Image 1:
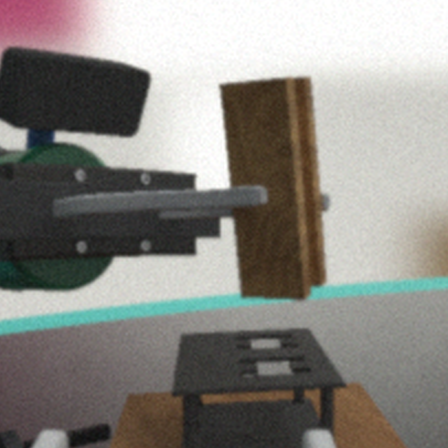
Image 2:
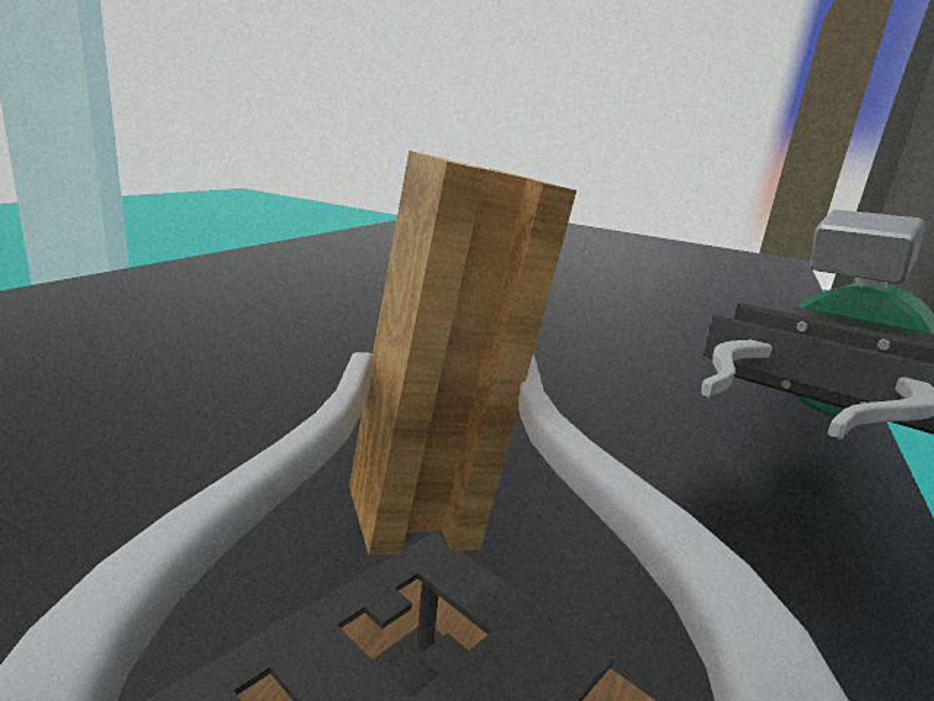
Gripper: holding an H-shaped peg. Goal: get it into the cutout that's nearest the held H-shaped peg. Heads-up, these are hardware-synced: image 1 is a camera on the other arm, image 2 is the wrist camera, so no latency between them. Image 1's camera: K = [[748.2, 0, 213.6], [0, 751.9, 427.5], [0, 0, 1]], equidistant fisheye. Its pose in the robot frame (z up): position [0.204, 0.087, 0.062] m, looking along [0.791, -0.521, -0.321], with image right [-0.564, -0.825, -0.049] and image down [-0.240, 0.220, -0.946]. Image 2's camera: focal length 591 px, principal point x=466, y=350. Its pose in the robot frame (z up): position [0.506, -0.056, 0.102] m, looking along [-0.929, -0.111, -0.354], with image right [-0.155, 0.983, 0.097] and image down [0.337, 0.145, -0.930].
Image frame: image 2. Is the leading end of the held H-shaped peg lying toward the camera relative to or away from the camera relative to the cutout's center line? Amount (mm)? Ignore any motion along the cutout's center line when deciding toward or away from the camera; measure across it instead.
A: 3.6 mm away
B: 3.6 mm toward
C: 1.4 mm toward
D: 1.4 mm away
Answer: A

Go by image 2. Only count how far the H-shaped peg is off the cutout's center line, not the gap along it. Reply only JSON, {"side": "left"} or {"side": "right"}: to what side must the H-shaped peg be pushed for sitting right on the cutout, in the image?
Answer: {"side": "right"}

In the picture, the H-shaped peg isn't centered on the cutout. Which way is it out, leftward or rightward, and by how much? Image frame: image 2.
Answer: Leftward, 2.7 mm

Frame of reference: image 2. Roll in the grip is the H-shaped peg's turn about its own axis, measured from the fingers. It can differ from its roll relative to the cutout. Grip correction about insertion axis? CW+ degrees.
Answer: +20°

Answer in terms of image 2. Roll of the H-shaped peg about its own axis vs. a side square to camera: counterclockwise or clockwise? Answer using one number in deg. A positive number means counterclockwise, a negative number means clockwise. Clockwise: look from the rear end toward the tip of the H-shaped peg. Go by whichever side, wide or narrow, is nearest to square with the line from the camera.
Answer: 22

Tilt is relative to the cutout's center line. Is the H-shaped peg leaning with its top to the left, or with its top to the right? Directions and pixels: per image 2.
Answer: Top to the right

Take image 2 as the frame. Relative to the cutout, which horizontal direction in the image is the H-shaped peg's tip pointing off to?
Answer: Left

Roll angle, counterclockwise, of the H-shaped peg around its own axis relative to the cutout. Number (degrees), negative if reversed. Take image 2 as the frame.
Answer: -28

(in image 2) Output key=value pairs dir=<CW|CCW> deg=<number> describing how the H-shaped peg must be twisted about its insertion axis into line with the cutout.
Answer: dir=CCW deg=28

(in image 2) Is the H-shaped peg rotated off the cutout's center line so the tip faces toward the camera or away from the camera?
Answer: toward

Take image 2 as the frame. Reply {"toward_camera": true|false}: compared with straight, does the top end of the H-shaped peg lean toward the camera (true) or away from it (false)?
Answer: {"toward_camera": false}
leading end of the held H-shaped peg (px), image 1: x=284, y=289
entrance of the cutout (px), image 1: x=274, y=365
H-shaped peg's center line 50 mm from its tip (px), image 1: x=272, y=145
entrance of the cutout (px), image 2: x=415, y=627
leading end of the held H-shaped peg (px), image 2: x=411, y=516
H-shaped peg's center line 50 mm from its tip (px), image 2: x=461, y=290
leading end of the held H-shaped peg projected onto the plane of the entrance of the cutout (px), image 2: x=404, y=614
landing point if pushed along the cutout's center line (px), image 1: x=286, y=365

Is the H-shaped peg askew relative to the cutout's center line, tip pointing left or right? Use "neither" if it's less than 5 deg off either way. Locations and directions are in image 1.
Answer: neither

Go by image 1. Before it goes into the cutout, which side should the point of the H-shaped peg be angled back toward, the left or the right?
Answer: It should be angled back toward the left.
